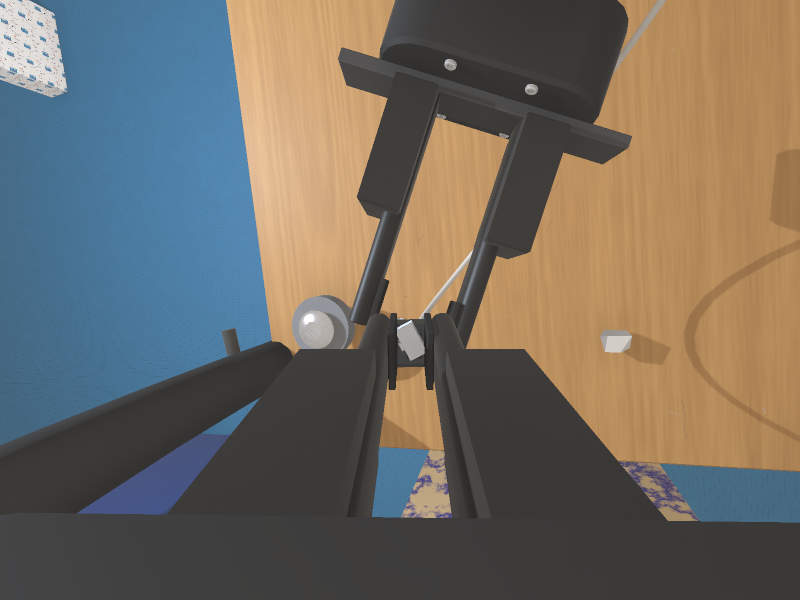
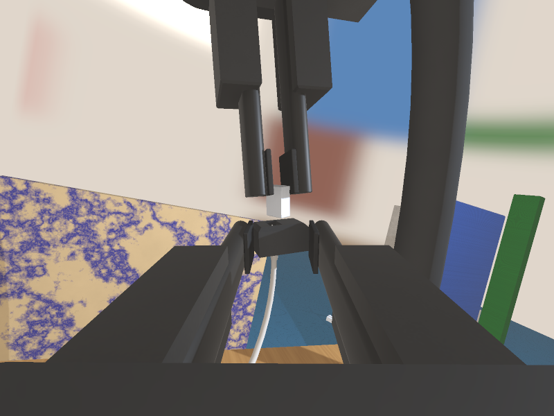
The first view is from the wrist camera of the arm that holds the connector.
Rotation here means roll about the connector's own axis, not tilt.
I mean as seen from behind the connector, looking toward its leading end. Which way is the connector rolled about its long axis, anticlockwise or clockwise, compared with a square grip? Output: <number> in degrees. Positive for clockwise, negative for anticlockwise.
-27.8
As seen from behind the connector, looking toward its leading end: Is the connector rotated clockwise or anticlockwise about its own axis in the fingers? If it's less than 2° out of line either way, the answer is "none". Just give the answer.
Anticlockwise
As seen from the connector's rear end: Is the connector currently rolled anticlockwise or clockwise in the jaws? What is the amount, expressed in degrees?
Anticlockwise, 27.8°
